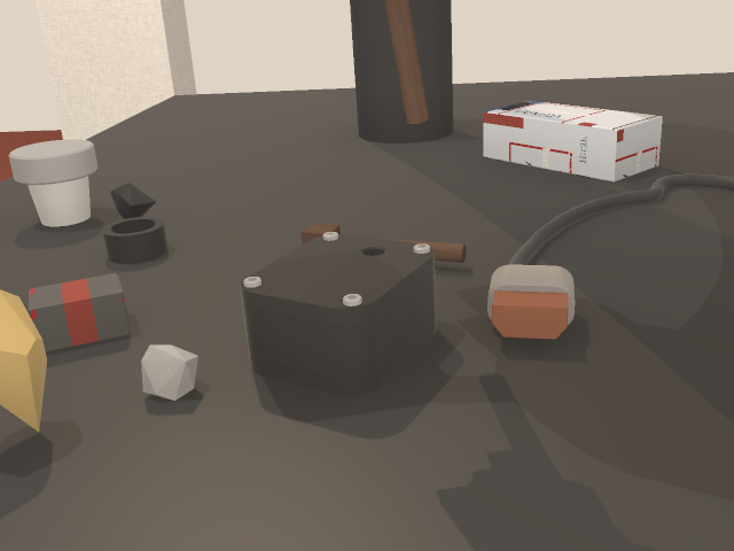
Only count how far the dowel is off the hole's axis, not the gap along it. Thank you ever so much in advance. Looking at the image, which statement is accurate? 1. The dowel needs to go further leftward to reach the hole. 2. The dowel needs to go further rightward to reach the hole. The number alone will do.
1
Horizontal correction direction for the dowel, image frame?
left
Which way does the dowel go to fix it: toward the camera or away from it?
Toward the camera, 15 mm.
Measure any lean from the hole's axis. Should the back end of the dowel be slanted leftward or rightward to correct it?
It should be slanted rightward.
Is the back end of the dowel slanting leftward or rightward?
It slants leftward.
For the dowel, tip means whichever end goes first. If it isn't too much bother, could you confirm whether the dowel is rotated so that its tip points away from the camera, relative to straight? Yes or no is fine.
Yes
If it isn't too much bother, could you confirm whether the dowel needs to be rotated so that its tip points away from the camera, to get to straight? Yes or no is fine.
No
